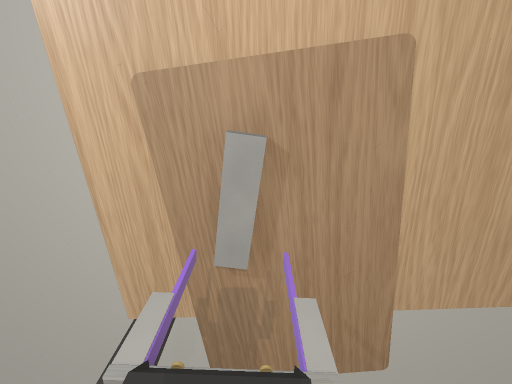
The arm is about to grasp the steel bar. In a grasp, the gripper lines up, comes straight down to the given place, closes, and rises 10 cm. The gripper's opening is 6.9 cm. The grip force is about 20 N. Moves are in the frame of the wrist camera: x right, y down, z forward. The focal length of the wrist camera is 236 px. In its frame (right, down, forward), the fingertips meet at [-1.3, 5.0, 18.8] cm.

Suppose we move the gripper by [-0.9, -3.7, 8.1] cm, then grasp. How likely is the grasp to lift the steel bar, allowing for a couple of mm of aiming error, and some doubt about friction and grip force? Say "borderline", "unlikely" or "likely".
likely

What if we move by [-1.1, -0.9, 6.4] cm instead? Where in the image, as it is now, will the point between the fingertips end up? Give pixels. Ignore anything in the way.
[233, 231]

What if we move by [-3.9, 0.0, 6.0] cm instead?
[206, 240]
